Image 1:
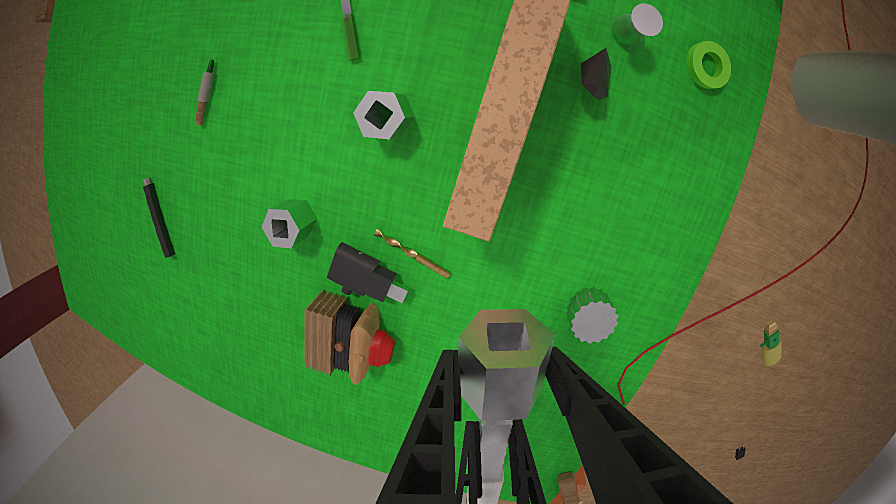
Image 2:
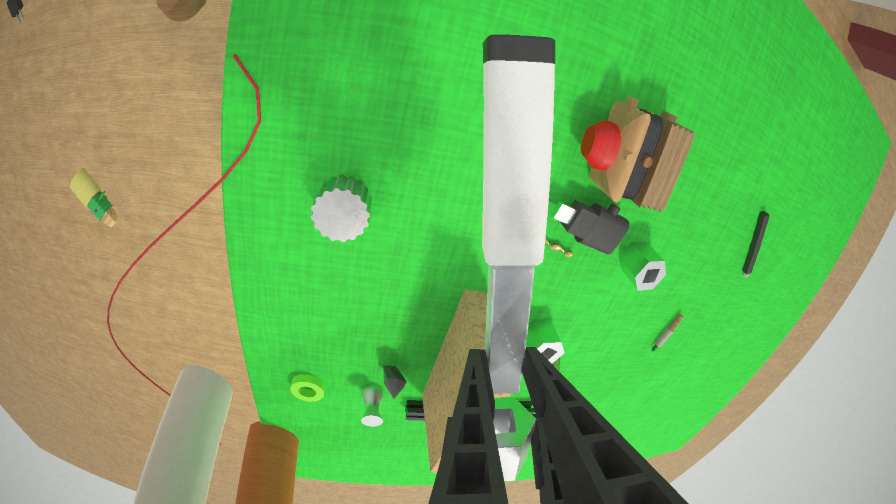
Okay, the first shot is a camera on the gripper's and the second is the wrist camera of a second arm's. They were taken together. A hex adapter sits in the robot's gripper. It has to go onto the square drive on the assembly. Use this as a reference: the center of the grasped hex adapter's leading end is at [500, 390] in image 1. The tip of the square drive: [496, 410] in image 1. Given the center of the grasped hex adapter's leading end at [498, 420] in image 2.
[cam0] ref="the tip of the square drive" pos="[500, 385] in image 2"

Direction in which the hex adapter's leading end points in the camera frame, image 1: [0.01, 0.86, 0.50]
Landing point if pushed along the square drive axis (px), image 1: [496, 417]
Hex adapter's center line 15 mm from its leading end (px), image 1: [504, 363]
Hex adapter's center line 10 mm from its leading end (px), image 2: [497, 435]
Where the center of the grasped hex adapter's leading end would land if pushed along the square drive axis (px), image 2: [502, 392]
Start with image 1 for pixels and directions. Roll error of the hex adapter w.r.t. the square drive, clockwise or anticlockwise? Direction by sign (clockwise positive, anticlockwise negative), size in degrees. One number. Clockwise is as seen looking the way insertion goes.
0.0
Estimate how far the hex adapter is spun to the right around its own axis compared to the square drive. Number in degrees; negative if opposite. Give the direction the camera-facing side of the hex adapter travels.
0.0
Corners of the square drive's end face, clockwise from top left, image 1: [482, 400], [507, 399], [510, 419], [484, 420]
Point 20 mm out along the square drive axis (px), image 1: [500, 379]
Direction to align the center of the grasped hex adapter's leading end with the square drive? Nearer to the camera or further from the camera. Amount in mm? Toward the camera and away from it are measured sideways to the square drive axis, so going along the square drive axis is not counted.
Further, 3.6 mm
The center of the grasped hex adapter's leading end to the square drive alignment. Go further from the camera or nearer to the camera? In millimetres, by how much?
Further, 3.6 mm
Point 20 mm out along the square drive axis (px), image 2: [496, 417]
